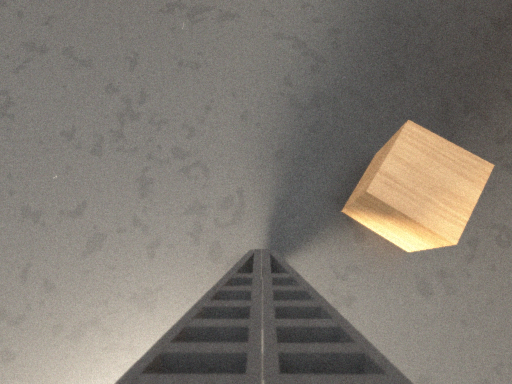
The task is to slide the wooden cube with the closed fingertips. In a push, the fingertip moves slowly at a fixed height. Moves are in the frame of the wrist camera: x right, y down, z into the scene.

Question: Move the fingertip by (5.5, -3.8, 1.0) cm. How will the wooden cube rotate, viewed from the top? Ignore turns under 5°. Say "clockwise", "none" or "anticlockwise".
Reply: clockwise

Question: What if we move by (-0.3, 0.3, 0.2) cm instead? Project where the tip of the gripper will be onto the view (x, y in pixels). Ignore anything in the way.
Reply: (253, 274)
